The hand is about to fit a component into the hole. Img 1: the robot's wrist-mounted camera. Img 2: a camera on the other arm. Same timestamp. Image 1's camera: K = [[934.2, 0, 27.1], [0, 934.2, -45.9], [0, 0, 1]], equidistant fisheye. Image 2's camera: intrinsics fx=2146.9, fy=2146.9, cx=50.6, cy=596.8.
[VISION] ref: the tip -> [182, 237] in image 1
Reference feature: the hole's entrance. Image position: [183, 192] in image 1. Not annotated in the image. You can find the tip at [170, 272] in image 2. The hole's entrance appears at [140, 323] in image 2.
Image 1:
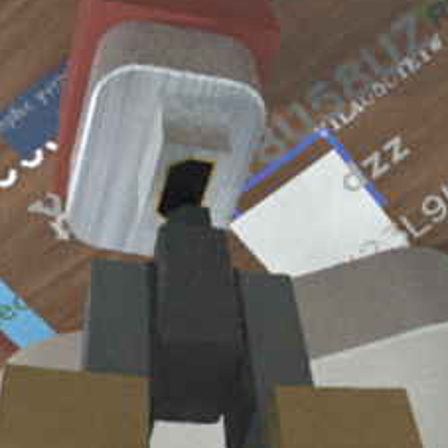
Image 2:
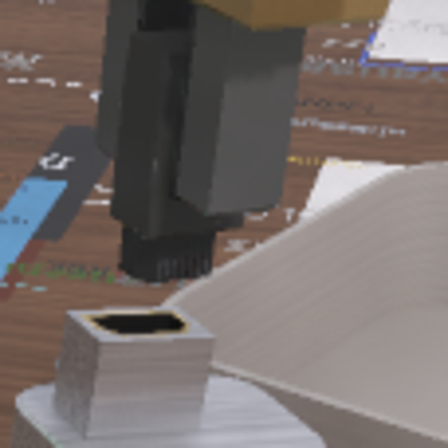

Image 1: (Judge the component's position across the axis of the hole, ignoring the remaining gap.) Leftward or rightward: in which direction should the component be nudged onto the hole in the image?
Rightward
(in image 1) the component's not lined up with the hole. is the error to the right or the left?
to the left
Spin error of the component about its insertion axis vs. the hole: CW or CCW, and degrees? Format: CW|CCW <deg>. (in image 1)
CCW 5
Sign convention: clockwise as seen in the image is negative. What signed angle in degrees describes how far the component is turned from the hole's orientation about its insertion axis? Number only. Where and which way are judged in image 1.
5
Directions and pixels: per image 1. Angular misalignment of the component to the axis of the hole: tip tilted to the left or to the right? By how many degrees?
left, 1 degree
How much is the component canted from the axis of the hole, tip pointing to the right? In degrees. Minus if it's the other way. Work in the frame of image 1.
-1
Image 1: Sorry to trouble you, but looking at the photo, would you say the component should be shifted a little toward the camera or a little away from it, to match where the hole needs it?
toward
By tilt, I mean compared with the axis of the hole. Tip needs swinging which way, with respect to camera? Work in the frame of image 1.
Toward the camera.
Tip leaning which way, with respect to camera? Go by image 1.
Away from the camera.
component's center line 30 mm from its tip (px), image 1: [191, 355]
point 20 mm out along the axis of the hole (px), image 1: [188, 265]
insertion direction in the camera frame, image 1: [0.10, -0.39, 0.92]
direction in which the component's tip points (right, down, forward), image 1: [0.09, -0.34, 0.94]
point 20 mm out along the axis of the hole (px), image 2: [161, 200]
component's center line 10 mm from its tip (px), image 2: [177, 210]
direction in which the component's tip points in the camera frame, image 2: [-0.09, 0.87, 0.49]
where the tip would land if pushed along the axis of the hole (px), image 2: [161, 321]
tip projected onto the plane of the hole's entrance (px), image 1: [180, 209]
